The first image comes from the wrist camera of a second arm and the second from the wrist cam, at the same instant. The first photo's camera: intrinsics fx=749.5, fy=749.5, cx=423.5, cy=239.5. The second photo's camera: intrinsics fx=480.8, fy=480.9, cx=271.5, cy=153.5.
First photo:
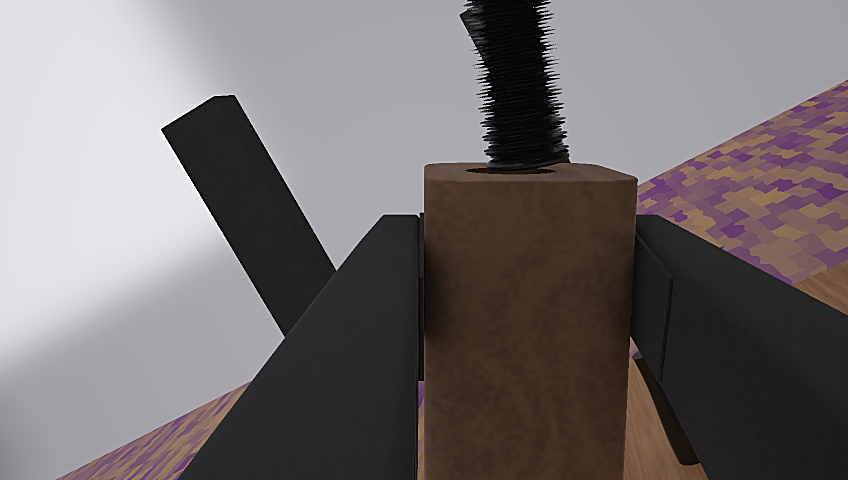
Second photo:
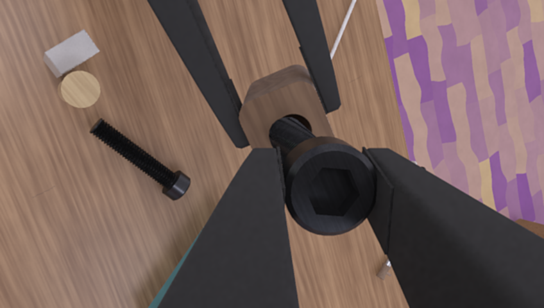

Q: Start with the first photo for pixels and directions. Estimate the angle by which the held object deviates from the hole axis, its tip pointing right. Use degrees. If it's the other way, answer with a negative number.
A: 8
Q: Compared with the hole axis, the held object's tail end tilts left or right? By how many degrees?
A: 8° left
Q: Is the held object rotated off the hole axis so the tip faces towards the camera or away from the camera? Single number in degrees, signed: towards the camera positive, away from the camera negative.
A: -4
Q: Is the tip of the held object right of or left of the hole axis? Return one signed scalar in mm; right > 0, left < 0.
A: 3.3
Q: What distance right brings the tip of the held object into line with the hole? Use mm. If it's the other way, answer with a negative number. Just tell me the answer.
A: -3.3
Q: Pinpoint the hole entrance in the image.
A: [510, 170]
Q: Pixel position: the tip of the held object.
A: [527, 163]
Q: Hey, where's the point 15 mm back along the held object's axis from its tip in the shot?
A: [517, 82]
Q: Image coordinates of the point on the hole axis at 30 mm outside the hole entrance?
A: [513, 4]
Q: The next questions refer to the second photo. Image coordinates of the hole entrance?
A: [293, 132]
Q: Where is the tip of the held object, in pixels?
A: [286, 134]
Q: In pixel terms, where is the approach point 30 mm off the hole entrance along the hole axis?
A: [295, 152]
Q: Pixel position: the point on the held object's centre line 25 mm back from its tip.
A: [294, 144]
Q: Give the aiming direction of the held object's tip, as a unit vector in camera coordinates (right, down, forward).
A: [-0.10, -0.20, 0.97]
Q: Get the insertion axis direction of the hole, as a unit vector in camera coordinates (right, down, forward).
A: [0.02, -0.31, 0.95]
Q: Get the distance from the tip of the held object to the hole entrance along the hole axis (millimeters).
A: 1.3
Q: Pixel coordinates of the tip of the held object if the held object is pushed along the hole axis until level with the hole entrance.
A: [286, 133]
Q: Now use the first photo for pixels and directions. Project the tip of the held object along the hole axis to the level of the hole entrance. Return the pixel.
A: [527, 170]
